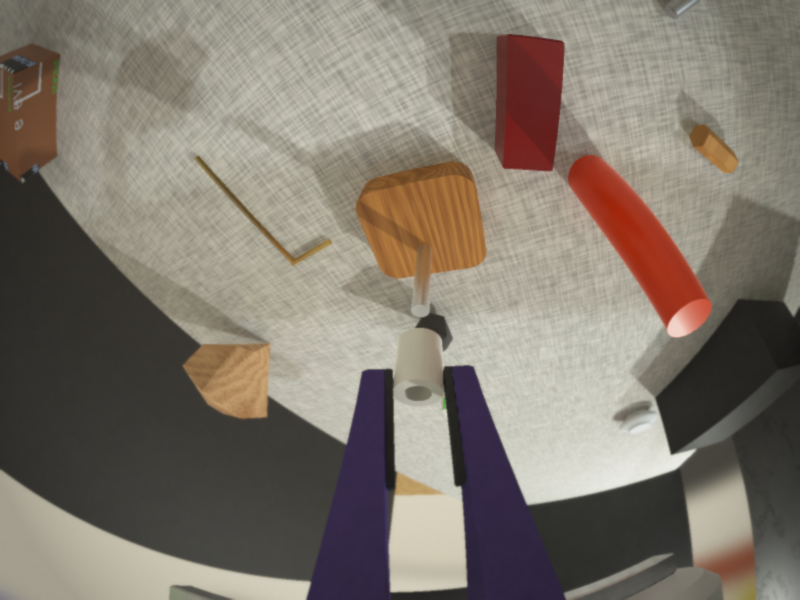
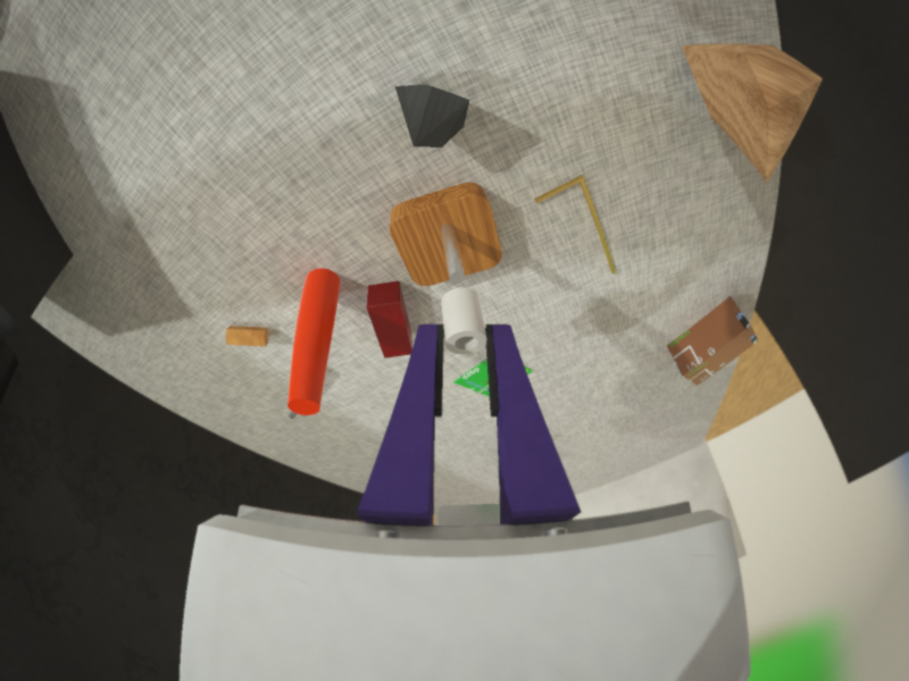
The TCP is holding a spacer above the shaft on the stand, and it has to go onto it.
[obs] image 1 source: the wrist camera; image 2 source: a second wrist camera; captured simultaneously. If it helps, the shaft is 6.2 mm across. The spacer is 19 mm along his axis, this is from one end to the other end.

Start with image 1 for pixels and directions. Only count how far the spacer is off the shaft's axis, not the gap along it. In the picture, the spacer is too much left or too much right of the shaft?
Too much right
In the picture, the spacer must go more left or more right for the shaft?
More left
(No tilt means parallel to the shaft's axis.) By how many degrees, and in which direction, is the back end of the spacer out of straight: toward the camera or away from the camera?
5°, toward the camera
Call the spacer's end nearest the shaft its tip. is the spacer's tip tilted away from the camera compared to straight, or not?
yes
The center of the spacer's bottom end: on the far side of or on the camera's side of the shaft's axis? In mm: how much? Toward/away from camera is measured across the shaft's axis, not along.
far side, 0.4 mm
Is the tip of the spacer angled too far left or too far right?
Too far left
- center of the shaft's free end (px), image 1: (420, 311)
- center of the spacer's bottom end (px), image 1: (419, 342)
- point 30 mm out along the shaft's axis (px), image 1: (413, 390)
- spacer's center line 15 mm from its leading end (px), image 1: (418, 382)
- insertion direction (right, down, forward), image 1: [0.10, -0.71, 0.70]
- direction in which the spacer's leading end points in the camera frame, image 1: [0.07, -0.65, 0.76]
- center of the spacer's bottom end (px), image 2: (460, 300)
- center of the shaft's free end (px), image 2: (457, 277)
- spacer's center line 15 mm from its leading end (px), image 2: (465, 333)
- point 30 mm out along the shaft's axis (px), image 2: (469, 336)
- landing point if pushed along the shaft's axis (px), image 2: (455, 277)
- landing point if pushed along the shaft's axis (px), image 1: (421, 312)
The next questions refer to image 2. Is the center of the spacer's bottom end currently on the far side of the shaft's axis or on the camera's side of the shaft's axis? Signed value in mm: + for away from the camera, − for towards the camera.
-0.5
